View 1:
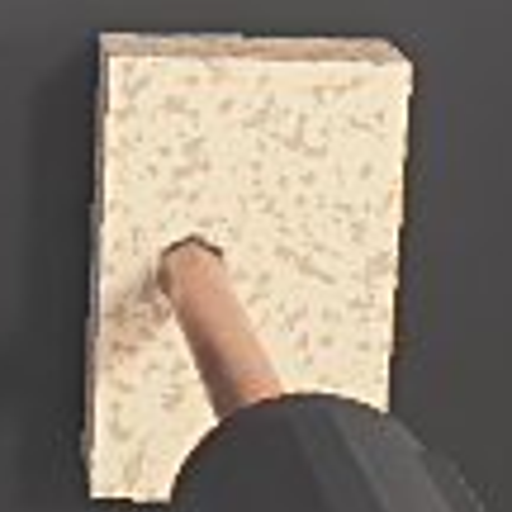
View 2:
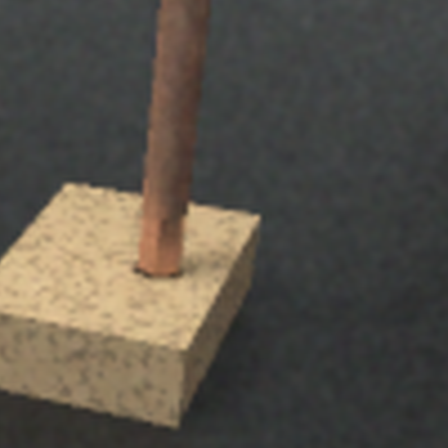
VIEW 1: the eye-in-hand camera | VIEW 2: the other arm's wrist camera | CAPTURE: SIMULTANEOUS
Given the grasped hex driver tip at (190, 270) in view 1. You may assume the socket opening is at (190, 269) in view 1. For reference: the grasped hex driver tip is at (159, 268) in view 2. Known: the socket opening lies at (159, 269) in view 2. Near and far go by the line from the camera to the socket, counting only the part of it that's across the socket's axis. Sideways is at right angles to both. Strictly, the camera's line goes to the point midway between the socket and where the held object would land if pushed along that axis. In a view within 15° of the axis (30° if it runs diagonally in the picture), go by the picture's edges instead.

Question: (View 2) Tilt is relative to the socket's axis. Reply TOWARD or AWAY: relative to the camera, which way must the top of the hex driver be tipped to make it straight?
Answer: AWAY
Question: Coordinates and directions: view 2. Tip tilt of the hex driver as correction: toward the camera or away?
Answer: As correction, the tip should be tilted 2° toward the camera.
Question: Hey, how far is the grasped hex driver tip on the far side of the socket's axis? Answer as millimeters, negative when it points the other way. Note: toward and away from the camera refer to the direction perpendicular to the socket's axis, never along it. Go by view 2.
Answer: 0.0
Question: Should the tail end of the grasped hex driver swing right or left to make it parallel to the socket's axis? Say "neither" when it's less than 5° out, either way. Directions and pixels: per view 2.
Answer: neither
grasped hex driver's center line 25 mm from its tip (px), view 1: (221, 340)
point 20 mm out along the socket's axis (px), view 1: (214, 329)
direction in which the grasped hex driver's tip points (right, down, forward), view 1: [0.00, -0.17, 0.99]
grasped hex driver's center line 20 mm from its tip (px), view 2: (171, 150)
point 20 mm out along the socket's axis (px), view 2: (171, 150)
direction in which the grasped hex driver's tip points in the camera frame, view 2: [0.01, 0.88, 0.48]
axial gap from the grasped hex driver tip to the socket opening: 0.2 mm
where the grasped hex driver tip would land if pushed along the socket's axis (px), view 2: (159, 269)
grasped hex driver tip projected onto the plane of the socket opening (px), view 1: (190, 269)
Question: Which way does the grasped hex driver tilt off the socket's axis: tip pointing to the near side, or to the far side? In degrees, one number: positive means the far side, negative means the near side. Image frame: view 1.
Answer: 2
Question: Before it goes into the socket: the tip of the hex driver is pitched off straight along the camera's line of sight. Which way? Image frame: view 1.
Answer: Away from the lens
